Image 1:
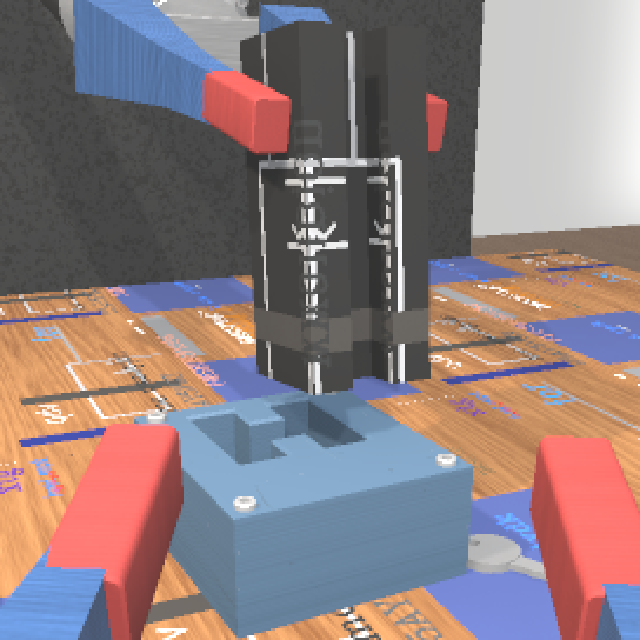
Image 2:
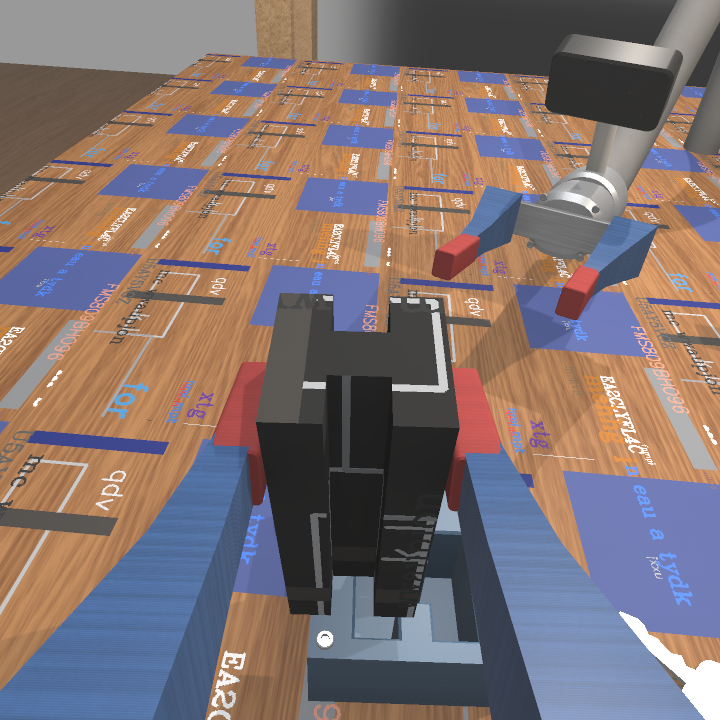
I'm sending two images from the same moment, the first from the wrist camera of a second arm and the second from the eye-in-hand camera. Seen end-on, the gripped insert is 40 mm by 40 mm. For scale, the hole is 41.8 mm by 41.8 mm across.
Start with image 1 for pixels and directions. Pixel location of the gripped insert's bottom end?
[341, 376]
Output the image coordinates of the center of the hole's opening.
[277, 427]
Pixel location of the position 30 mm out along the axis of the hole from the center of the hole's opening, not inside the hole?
[276, 333]
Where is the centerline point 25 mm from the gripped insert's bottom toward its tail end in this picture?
[339, 296]
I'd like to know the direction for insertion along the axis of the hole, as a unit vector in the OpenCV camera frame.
[-0.02, 0.93, 0.36]
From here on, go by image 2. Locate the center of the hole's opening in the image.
[413, 580]
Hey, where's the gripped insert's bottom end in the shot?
[353, 556]
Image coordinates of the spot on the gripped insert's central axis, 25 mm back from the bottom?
[354, 521]
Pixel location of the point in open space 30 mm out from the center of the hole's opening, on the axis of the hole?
[423, 531]
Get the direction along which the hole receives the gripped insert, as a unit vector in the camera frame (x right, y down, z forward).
[-0.05, 0.78, 0.63]
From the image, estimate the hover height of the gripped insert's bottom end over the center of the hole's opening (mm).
13.5
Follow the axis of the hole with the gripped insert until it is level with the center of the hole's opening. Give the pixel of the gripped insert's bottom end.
[352, 577]
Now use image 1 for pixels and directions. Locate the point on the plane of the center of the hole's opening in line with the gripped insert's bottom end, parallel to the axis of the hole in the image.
[341, 416]
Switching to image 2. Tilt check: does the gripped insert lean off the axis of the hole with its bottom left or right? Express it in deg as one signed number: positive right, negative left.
0
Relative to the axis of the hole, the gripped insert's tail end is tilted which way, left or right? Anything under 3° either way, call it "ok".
ok
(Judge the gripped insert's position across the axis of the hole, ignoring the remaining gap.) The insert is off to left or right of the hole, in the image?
Left
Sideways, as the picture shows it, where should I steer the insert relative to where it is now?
Further right
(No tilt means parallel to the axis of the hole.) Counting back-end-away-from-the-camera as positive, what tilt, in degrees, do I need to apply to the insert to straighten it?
7 degrees
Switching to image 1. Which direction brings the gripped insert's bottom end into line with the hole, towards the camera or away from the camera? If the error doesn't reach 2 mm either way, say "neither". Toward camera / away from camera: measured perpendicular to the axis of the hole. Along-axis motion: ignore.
Towards
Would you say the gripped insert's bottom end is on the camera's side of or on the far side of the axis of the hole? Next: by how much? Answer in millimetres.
9.7 mm to the far side
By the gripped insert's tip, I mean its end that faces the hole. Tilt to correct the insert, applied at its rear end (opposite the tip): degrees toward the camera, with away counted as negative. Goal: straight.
7°
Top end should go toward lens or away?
toward
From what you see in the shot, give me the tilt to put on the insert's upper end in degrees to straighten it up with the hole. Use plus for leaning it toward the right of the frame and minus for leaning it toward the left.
2°
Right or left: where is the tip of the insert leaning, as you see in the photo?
right
